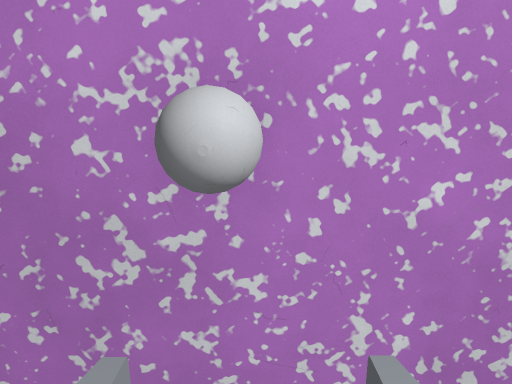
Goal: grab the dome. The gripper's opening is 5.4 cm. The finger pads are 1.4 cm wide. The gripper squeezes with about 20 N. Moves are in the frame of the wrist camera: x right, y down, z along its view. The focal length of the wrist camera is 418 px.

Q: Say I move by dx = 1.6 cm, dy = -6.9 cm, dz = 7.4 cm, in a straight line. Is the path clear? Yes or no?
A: No
